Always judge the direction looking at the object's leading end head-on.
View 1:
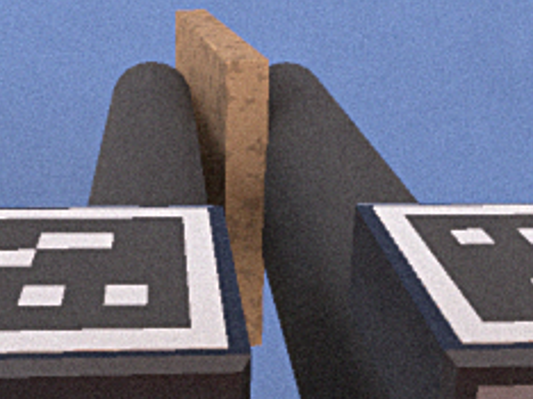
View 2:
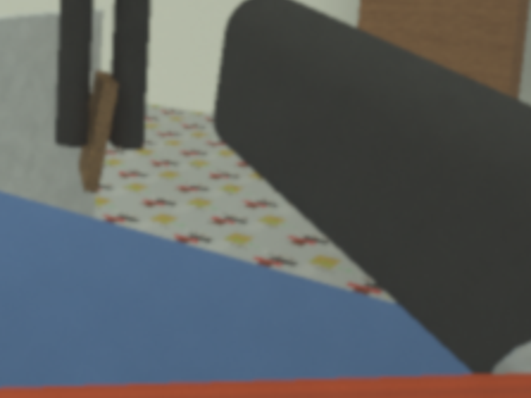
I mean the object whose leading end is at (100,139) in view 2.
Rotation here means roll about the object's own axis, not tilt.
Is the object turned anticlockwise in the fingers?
no
